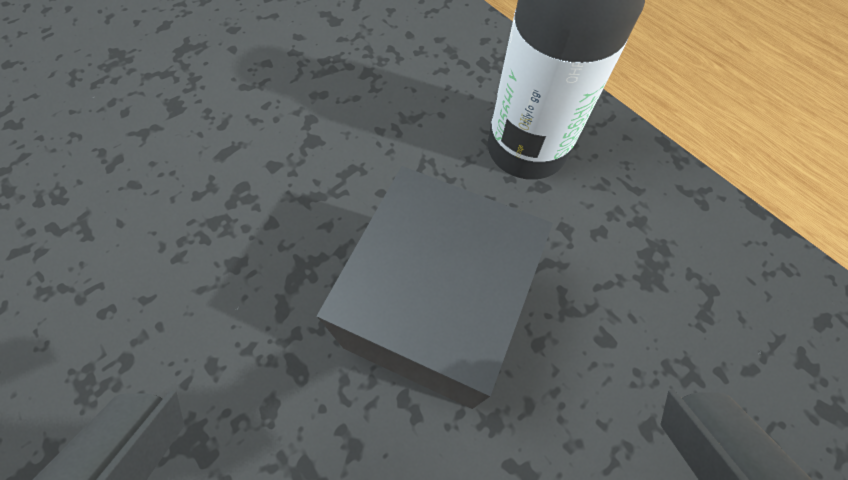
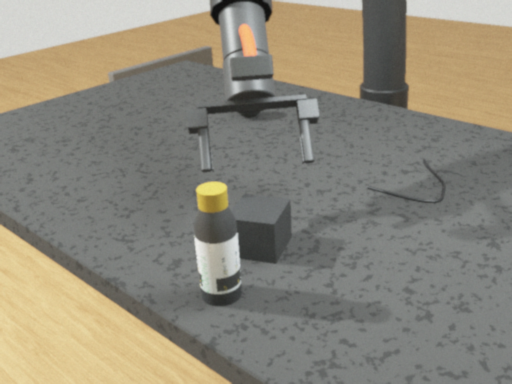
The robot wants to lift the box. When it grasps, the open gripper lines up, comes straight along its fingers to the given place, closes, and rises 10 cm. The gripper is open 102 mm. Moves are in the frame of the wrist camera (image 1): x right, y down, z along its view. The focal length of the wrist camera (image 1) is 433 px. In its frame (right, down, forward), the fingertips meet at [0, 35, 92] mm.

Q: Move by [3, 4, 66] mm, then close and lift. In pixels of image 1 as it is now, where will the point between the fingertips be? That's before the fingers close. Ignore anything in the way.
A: [430, 349]

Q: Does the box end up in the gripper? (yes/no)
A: no

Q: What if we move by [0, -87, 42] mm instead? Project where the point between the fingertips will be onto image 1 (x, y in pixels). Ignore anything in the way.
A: [423, 72]

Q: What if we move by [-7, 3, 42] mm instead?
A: [401, 363]

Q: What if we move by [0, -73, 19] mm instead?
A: [422, 90]

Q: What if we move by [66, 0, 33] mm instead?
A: [653, 363]

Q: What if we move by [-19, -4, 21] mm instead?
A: [350, 362]

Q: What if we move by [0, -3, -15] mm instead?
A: [422, 424]
